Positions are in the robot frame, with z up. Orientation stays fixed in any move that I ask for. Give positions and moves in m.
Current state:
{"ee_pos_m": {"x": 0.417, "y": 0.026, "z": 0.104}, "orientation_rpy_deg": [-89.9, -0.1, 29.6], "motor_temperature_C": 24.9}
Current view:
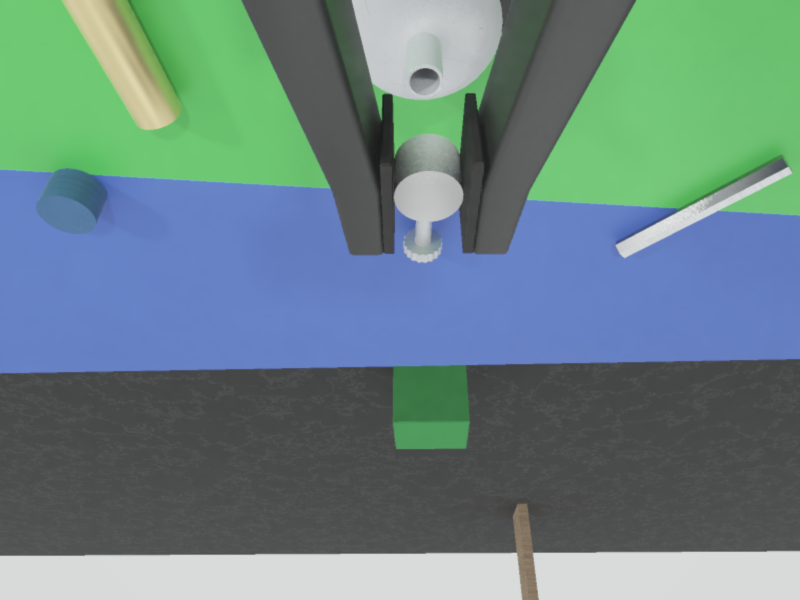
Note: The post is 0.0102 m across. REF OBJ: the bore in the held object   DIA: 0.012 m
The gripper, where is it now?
{"x": 0.417, "y": 0.026, "z": 0.104}
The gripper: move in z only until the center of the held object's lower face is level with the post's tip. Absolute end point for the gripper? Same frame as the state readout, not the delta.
{"x": 0.417, "y": 0.026, "z": 0.072}
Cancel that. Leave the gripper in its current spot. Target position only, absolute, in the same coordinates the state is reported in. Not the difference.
{"x": 0.417, "y": 0.026, "z": 0.104}
